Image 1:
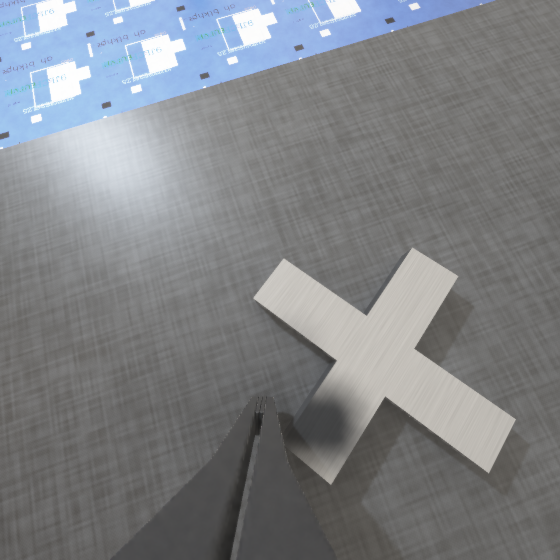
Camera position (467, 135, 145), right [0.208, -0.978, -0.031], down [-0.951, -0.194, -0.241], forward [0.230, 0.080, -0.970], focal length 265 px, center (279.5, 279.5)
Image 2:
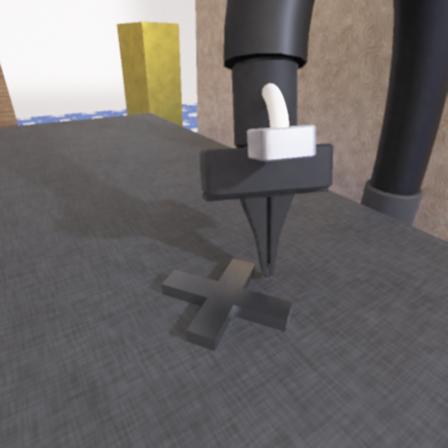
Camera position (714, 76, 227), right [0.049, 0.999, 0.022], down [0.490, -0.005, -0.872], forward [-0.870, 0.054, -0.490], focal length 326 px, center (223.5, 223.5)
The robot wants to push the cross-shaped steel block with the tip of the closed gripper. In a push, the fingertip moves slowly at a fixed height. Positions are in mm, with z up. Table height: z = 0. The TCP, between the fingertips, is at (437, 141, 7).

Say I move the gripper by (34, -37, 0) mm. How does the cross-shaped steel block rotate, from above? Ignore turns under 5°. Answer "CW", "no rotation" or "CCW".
no rotation
